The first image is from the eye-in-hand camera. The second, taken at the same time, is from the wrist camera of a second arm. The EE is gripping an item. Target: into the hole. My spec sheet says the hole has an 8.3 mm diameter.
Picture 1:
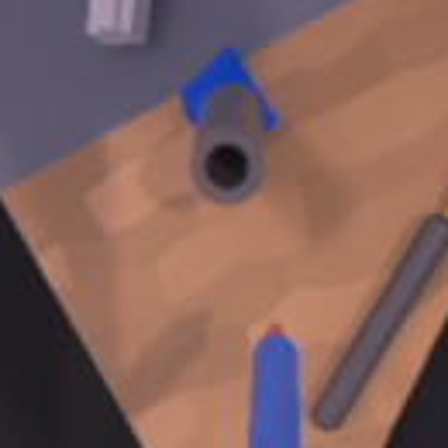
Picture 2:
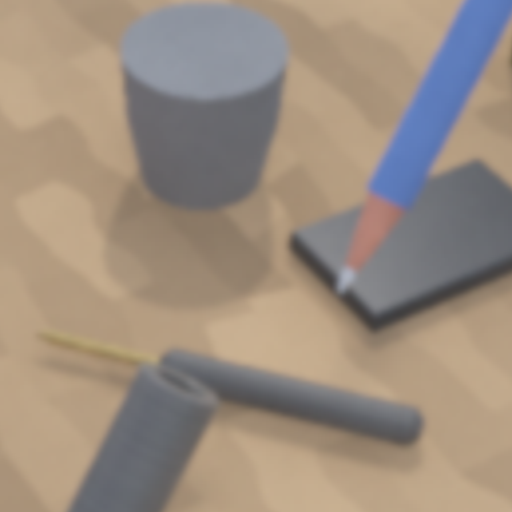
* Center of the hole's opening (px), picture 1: x=226, y=167
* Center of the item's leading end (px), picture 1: x=275, y=319
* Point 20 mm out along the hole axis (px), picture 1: x=224, y=200
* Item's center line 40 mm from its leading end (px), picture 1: x=274, y=416
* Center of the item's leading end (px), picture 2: x=339, y=291
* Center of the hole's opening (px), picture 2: x=181, y=382
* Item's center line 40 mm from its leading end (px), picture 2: x=457, y=67
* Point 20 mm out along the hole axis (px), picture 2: x=239, y=270
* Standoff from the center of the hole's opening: 22.4 mm
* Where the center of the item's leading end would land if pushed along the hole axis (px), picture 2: x=276, y=409
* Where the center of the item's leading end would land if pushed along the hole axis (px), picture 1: x=273, y=275
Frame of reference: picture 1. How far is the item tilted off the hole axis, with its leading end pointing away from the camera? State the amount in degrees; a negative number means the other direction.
0.9
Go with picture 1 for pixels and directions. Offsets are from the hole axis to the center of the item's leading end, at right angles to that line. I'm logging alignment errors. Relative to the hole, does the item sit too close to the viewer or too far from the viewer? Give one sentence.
It sits too far from the viewer.
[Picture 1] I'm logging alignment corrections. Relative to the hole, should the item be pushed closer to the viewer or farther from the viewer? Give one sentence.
It should be pushed closer to the viewer.
